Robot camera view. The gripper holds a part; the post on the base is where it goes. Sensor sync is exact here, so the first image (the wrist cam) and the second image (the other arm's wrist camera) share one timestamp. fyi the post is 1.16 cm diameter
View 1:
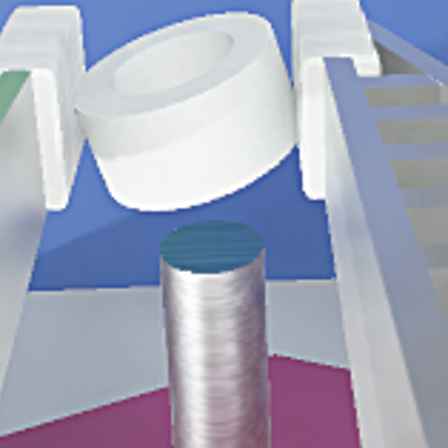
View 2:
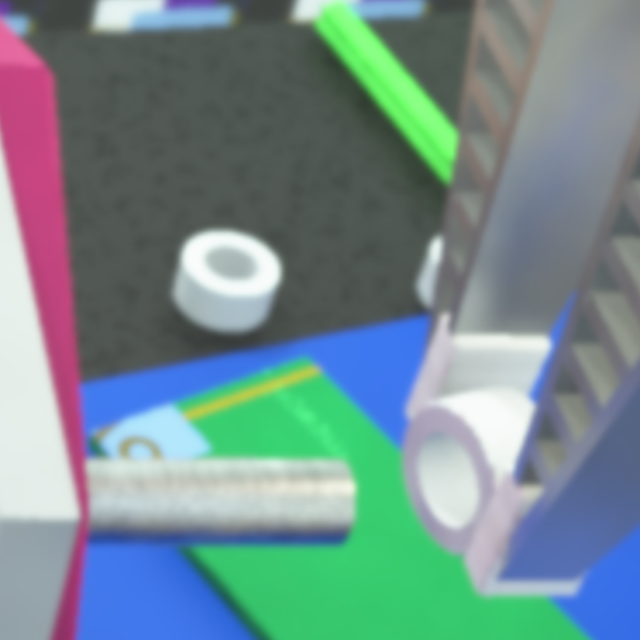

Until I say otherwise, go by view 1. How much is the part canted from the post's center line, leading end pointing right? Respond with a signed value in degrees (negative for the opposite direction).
16
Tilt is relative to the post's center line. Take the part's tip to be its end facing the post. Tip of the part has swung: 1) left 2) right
2
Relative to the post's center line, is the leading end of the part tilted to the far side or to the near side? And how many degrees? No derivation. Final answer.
Far side, 1 degree
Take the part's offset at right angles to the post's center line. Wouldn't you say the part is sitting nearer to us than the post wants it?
Yes
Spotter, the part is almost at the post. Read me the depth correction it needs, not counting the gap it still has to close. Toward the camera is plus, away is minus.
-4.9 mm
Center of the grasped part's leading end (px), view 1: (206, 151)
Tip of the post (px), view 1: (211, 245)
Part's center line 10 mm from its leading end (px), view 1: (173, 67)
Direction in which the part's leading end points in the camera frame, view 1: [0.31, 0.88, 0.35]
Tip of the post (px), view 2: (339, 502)
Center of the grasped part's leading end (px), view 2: (447, 479)
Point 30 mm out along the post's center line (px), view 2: (547, 503)
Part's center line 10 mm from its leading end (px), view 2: (508, 463)
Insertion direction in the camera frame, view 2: [-0.99, -0.01, -0.15]
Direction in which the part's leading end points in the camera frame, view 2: [-0.92, 0.21, -0.32]
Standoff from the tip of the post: 13.8 mm
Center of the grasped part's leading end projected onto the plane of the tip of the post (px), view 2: (349, 478)
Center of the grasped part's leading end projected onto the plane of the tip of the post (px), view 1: (212, 269)
